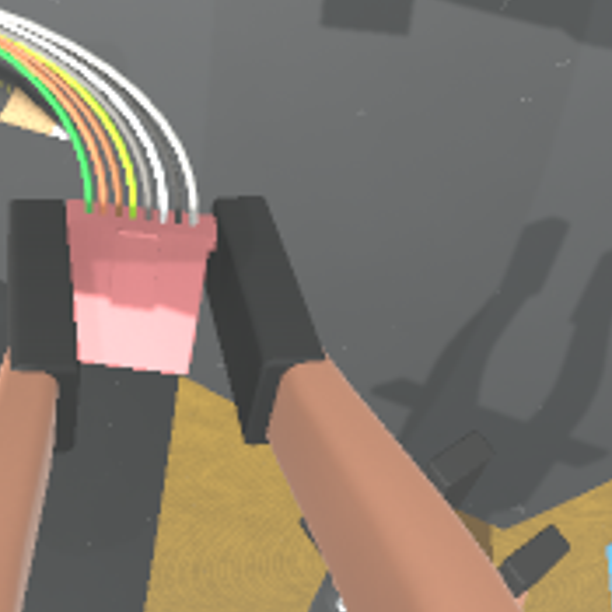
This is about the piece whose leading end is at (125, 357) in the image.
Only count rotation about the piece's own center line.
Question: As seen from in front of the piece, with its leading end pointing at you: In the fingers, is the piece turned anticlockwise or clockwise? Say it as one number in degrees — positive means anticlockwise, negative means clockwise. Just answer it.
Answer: 13
